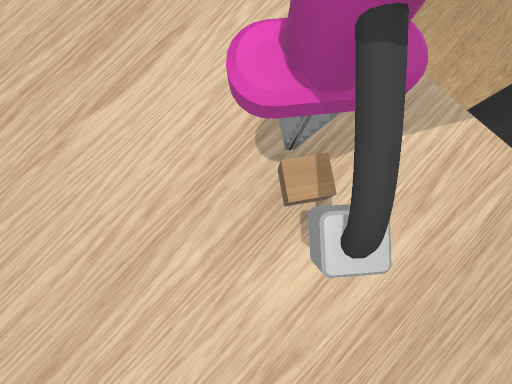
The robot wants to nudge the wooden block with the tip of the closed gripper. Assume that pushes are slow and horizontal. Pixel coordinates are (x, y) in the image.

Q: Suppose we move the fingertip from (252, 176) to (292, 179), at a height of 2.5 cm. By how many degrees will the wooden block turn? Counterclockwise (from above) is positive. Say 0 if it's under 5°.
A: 0
